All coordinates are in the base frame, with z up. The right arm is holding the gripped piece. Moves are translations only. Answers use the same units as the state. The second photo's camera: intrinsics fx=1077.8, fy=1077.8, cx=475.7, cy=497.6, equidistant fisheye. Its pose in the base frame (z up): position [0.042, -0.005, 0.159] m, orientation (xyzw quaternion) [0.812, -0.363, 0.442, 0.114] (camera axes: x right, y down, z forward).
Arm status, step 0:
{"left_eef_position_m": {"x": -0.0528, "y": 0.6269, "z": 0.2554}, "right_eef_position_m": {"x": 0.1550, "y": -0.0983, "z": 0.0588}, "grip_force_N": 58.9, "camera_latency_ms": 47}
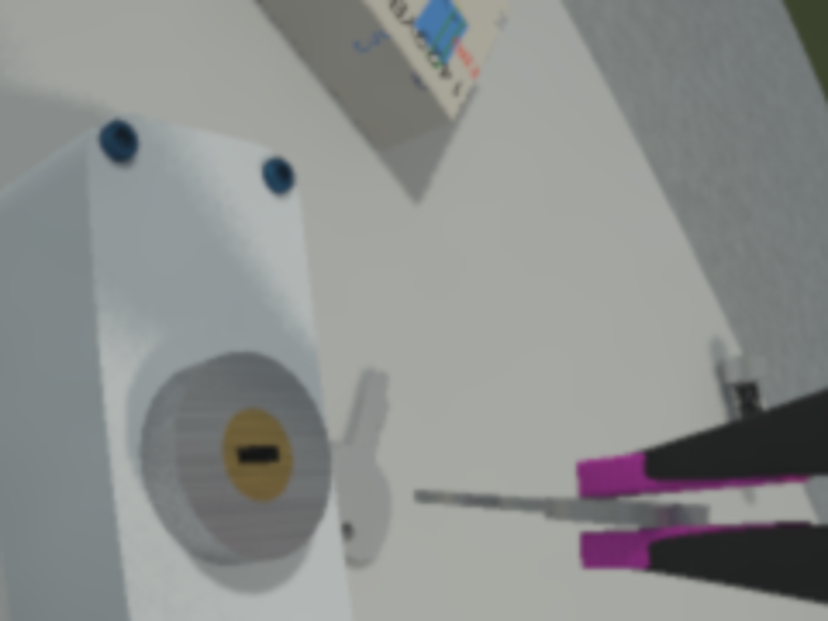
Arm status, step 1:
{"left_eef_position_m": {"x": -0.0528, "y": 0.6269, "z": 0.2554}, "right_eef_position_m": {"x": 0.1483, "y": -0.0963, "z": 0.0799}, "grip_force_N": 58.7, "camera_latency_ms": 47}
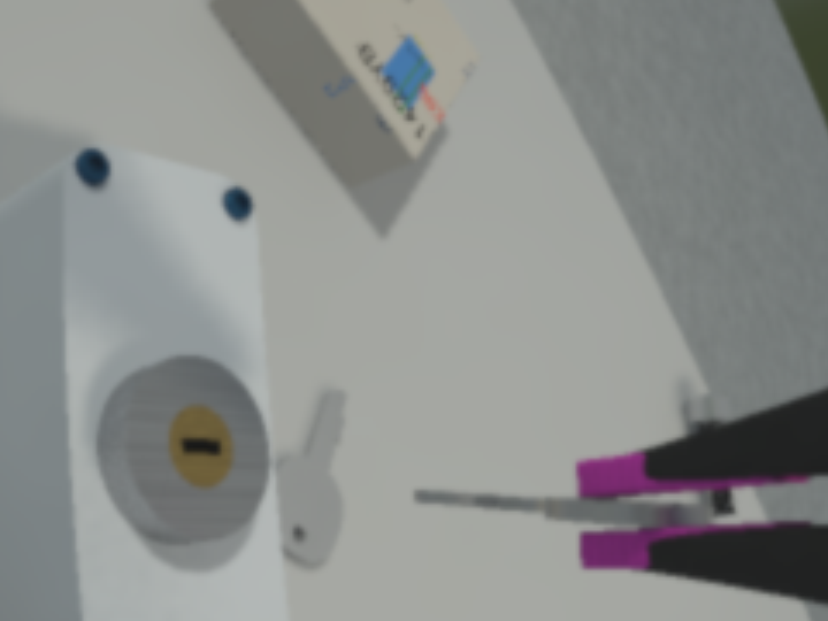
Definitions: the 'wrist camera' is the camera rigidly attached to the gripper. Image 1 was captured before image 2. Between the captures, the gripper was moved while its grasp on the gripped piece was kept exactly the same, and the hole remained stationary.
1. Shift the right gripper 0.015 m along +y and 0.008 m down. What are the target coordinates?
{"x": 0.1483, "y": -0.0813, "z": 0.0719}
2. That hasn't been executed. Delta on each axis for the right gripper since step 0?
{"x": -0.0067, "y": 0.0020, "z": 0.0211}
